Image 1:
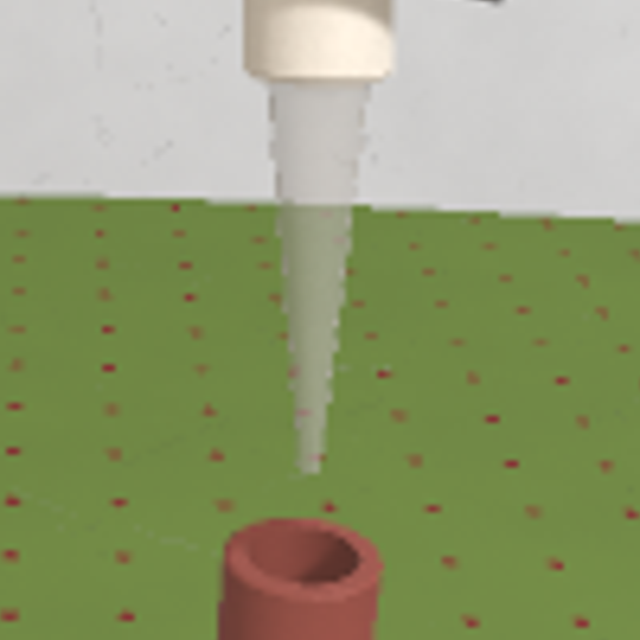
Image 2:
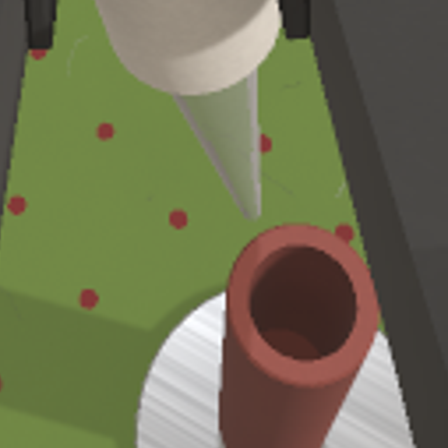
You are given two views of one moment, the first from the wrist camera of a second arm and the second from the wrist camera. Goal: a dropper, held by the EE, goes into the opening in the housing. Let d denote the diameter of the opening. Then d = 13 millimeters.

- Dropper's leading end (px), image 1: (309, 471)
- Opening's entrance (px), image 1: (303, 554)
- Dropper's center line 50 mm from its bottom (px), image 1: (318, 43)
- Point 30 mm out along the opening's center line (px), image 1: (327, 312)
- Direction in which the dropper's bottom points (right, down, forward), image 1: [-0.01, 0.93, 0.37]
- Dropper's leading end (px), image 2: (251, 210)
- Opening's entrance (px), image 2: (302, 301)
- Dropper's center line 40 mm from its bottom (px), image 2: (204, 50)
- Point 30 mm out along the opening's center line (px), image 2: (321, 229)
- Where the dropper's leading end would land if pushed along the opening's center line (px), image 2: (250, 223)
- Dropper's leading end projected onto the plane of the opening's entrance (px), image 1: (305, 509)
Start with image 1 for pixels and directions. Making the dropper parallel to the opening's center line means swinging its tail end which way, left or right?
Right
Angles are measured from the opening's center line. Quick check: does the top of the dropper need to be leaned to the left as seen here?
No.
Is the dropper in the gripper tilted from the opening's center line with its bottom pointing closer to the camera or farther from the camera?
Closer
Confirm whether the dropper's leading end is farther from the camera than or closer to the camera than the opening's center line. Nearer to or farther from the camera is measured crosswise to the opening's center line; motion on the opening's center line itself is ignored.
Farther
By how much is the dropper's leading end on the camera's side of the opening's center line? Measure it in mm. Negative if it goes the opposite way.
-10.7
